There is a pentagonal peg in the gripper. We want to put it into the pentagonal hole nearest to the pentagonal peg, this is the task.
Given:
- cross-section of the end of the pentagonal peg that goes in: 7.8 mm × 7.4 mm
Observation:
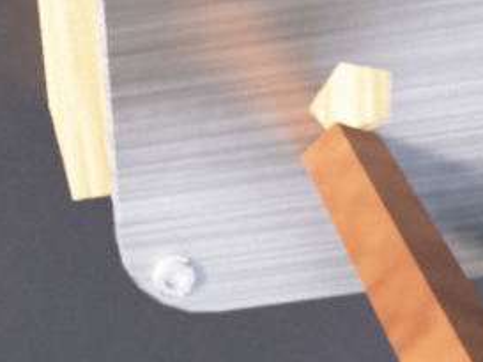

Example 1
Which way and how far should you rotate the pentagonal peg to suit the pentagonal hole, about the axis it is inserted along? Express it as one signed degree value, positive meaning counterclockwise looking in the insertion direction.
+9°
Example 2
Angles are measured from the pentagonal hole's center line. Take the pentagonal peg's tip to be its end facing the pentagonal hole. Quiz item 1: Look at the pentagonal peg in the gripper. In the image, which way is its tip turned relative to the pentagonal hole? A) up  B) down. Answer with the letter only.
A
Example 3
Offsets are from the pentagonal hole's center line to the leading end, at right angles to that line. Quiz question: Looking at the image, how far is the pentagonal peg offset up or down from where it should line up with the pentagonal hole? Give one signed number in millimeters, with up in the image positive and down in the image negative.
-5.6 mm
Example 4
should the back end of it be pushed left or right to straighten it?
right
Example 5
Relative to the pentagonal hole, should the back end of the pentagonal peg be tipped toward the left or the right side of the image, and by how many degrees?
Toward the right side, 2 degrees
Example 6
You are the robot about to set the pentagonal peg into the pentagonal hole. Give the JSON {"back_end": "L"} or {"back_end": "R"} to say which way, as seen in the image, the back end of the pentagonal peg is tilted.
{"back_end": "L"}
